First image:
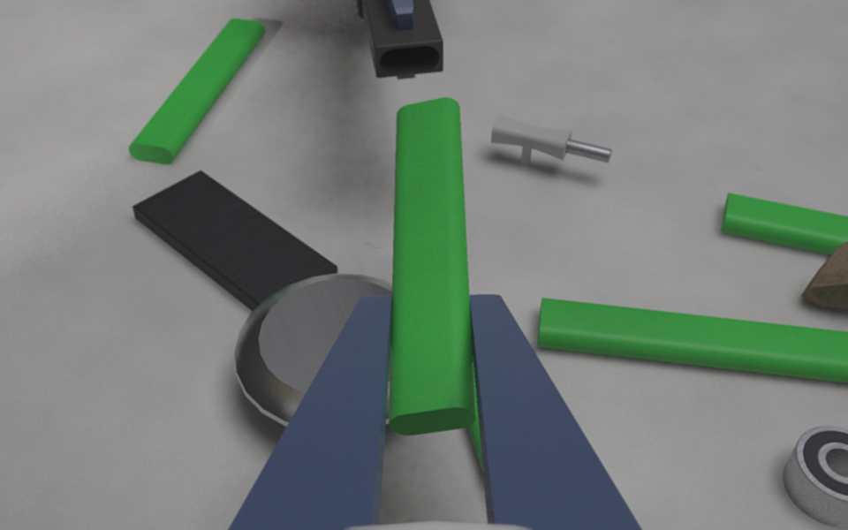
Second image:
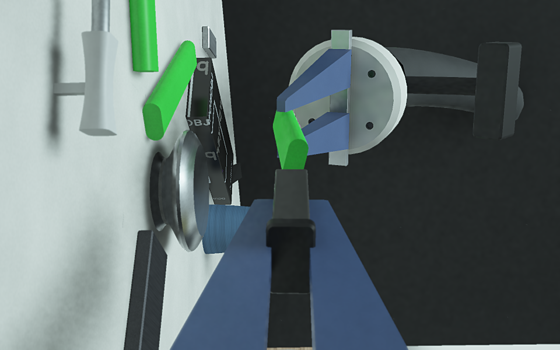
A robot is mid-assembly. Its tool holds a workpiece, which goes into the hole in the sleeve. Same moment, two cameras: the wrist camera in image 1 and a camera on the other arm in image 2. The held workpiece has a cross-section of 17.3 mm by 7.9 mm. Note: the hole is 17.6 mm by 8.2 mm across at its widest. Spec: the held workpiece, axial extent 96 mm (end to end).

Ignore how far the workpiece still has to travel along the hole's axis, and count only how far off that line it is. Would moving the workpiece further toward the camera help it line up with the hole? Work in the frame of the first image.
No
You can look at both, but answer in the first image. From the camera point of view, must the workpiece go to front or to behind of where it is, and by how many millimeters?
To behind, 1 mm
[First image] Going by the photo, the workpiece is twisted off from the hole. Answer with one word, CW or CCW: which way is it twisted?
CCW
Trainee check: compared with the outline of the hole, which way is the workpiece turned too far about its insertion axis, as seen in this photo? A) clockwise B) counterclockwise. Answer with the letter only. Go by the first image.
B
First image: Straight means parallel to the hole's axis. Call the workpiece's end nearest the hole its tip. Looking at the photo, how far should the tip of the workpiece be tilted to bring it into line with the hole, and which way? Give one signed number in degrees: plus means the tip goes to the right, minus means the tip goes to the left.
-9°
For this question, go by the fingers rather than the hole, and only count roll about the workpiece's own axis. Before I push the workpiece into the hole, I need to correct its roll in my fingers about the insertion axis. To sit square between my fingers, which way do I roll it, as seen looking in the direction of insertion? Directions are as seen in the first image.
Clockwise
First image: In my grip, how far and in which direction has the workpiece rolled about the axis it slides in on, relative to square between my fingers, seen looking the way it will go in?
14° counterclockwise
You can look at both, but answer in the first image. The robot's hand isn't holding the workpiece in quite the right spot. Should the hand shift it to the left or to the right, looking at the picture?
It should shift it to the left.
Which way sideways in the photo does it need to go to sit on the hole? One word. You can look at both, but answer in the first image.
left
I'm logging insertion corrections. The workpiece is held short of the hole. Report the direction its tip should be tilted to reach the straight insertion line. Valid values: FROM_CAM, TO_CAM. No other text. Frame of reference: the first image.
FROM_CAM
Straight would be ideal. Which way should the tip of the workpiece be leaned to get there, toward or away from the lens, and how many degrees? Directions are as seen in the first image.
Away from the lens, 2°
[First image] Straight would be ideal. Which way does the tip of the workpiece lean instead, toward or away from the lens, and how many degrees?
Toward the lens, 2°
